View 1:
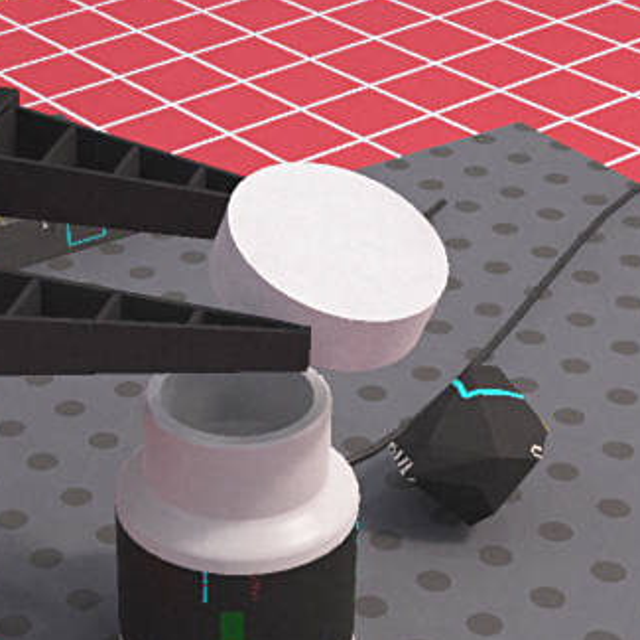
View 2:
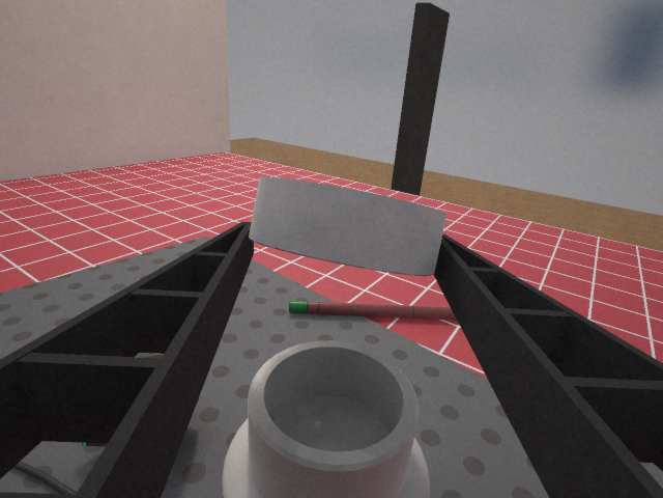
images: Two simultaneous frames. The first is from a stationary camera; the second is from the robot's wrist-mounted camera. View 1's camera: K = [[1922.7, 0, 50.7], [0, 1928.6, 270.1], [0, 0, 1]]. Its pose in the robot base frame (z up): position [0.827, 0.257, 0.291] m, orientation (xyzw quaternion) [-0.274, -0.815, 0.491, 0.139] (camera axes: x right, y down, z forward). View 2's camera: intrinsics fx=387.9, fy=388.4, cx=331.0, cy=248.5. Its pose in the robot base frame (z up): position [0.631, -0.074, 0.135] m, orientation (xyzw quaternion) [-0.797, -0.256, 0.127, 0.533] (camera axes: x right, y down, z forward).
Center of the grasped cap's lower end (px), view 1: (316, 289)
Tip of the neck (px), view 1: (236, 393)
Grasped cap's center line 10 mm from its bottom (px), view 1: (331, 254)
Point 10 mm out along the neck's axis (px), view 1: (236, 354)
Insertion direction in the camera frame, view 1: [0.04, 0.88, 0.48]
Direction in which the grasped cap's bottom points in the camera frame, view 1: [-0.22, 0.72, 0.66]
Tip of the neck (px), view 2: (334, 390)
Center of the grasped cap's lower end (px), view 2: (340, 254)
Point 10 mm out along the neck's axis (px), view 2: (337, 357)
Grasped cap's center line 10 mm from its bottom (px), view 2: (348, 215)
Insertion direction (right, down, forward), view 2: [-0.07, 0.91, 0.40]
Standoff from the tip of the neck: 28 mm
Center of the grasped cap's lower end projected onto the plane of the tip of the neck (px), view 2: (332, 346)
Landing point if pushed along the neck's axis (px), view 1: (312, 405)
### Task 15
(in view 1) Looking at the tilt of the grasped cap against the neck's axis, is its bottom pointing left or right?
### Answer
Left
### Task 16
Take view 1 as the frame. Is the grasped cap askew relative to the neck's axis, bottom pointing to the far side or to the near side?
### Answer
Far side
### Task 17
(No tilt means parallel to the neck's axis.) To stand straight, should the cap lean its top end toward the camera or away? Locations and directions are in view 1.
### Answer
away
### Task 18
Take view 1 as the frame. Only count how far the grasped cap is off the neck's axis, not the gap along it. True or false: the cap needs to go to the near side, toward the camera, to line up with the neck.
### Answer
False
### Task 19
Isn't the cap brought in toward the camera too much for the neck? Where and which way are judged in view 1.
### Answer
Yes
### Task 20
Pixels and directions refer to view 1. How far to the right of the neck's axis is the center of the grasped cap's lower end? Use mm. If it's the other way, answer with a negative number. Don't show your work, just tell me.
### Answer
16
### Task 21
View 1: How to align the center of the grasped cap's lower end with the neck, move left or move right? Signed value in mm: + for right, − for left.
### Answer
-16
